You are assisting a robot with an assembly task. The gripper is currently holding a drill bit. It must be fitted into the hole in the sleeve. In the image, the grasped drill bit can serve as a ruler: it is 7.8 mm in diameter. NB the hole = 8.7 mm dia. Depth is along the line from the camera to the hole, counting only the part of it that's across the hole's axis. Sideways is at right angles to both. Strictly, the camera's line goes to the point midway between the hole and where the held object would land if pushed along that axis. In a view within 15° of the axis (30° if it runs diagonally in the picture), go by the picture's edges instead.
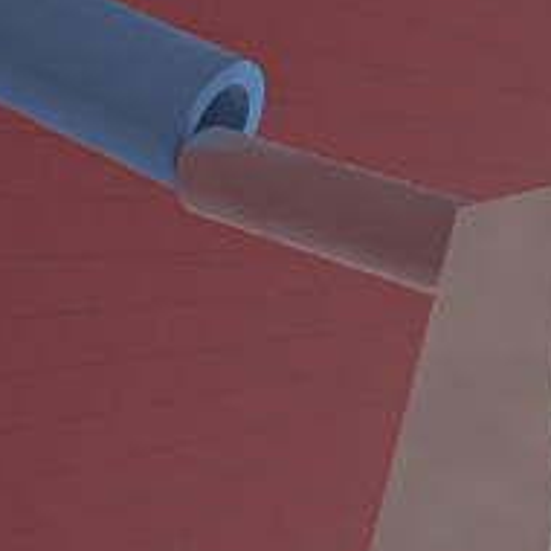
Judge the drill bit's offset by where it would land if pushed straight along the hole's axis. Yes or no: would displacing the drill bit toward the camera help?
No
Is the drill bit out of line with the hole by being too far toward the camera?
Yes
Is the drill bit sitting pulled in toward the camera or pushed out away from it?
Pulled in toward the camera, 1.7 mm.
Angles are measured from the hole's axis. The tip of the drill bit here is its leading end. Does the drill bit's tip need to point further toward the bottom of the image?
No
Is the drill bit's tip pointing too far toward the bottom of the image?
Yes
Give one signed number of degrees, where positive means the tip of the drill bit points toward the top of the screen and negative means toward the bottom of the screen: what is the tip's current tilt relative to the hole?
-6
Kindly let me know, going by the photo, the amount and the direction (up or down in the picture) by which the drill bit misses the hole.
Down, 3.7 mm
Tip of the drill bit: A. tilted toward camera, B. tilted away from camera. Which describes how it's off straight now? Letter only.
B
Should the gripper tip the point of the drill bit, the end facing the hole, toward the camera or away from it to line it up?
Toward the camera
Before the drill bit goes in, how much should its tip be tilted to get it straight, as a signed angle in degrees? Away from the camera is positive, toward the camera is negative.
-18°
